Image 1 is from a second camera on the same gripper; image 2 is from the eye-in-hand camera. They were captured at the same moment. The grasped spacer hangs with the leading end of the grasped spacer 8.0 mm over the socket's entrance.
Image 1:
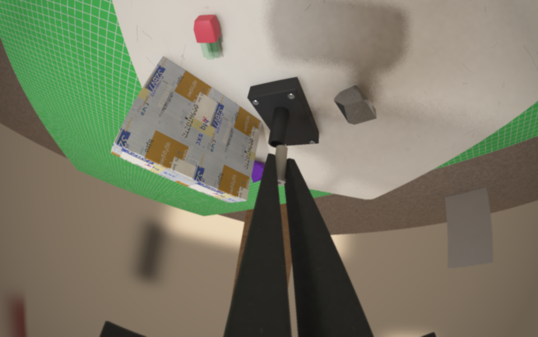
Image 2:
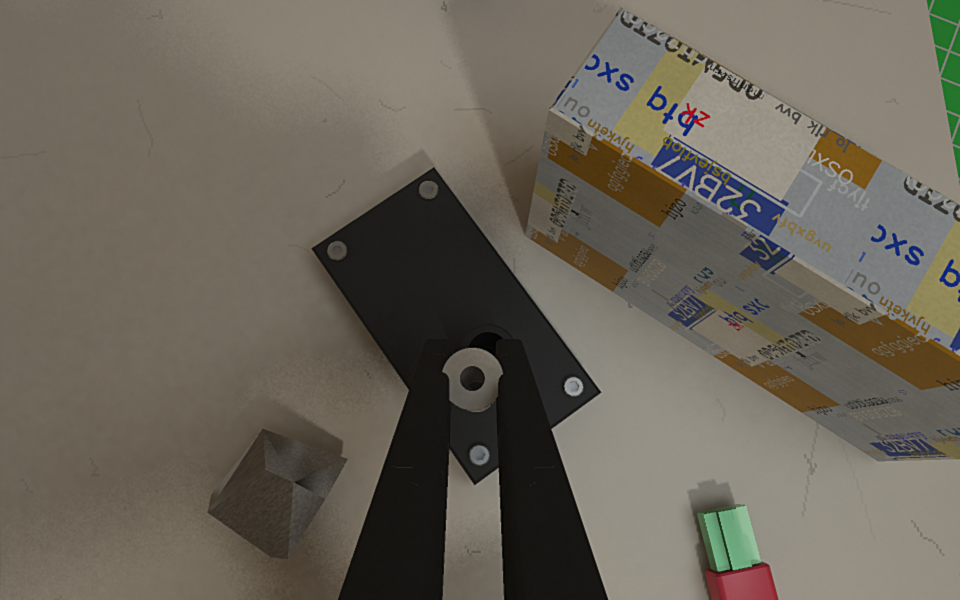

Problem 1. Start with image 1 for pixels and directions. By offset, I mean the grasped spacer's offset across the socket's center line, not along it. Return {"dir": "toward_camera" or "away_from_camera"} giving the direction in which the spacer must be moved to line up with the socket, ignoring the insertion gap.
{"dir": "away_from_camera"}
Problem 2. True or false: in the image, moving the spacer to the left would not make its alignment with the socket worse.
True
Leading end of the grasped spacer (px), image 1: [281, 148]
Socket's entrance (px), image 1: [276, 144]
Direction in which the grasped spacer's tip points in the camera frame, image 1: [0.12, -0.91, 0.40]
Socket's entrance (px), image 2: [488, 351]
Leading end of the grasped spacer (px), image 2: [476, 392]
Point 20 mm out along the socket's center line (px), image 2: [489, 337]
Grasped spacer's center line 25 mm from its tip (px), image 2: [472, 379]
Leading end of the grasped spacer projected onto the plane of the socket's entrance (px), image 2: [476, 396]
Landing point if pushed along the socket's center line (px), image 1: [283, 138]
